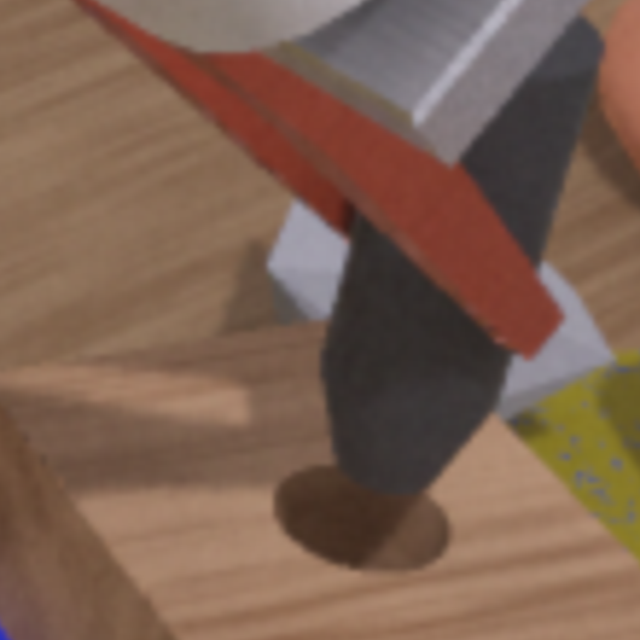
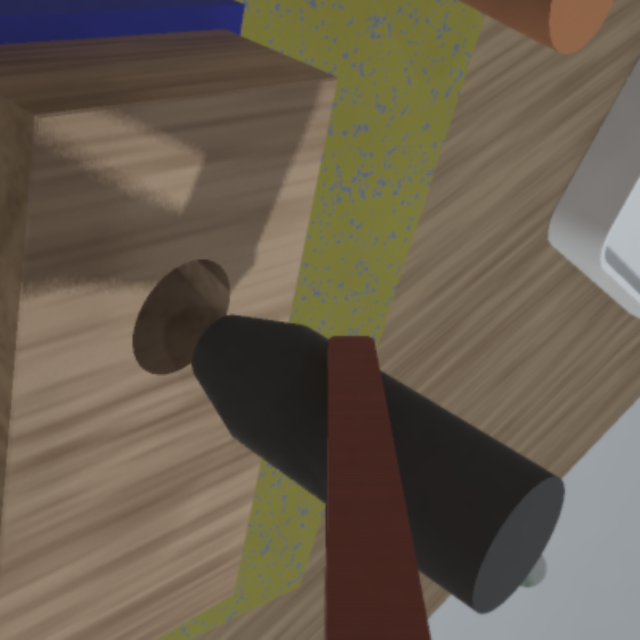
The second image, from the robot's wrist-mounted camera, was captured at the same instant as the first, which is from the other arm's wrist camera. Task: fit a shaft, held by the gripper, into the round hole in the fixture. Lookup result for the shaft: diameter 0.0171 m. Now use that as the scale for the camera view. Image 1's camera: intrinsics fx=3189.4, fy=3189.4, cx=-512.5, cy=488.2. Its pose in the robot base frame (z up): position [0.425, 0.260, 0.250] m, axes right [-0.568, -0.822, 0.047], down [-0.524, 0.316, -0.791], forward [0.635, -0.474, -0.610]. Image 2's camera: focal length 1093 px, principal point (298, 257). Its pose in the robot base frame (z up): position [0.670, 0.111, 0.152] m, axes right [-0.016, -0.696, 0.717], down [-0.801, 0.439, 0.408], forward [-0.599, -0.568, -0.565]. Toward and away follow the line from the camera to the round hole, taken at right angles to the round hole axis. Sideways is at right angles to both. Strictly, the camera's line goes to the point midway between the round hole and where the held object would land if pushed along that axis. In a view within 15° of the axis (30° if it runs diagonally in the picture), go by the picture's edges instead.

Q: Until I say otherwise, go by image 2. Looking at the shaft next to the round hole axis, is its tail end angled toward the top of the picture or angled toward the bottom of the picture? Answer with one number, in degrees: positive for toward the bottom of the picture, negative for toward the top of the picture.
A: 0
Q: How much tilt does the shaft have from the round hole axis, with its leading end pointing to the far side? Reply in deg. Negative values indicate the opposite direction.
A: 0
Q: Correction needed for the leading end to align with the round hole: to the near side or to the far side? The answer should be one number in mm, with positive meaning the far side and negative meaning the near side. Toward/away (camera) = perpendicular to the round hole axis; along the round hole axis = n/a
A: -0.8
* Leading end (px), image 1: (385, 463)
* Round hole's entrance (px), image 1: (361, 517)
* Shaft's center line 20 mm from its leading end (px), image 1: (433, 292)
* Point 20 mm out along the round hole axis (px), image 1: (406, 351)
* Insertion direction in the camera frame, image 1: [-0.05, 0.79, 0.61]
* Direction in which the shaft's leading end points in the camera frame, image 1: [-0.05, 0.80, 0.60]
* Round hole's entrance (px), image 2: (183, 317)
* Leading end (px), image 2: (220, 348)
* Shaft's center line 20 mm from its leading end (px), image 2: (331, 421)
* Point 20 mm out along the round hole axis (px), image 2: (287, 387)
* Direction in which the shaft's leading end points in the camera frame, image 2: [-0.72, -0.40, 0.56]
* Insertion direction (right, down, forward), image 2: [-0.72, -0.41, 0.56]
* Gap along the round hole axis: 7.4 mm
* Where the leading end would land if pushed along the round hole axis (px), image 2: (183, 324)
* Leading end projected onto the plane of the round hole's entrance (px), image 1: (369, 523)
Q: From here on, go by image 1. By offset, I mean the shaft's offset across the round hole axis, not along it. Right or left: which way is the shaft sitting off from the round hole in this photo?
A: right
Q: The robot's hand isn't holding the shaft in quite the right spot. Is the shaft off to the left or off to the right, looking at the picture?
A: It's off to the right.
